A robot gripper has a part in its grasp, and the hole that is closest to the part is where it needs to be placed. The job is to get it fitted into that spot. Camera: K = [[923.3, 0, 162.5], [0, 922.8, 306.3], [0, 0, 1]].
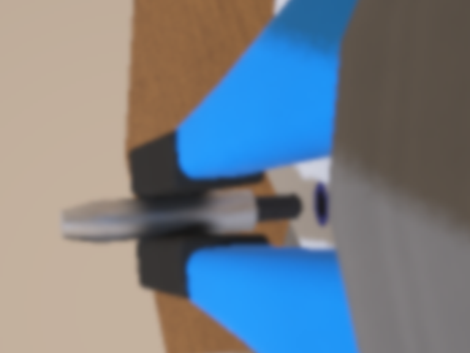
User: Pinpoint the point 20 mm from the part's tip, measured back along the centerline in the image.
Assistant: (207, 213)

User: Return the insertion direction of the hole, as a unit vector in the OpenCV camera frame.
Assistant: [0.98, -0.10, 0.16]

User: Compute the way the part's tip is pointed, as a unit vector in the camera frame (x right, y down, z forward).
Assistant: [0.97, -0.10, 0.23]

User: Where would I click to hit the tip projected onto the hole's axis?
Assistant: (298, 206)

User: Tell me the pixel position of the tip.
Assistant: (299, 206)

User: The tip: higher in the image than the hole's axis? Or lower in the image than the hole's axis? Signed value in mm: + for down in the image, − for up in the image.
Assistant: 0.0

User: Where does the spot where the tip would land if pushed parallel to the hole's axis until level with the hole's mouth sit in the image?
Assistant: (321, 204)

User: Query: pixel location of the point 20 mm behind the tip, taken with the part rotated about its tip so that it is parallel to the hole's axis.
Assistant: (205, 213)

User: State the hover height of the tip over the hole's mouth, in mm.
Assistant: 4.9

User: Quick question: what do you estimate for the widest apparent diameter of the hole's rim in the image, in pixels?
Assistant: 29

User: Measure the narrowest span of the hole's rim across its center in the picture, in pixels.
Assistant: 10

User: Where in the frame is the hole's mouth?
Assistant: (321, 204)
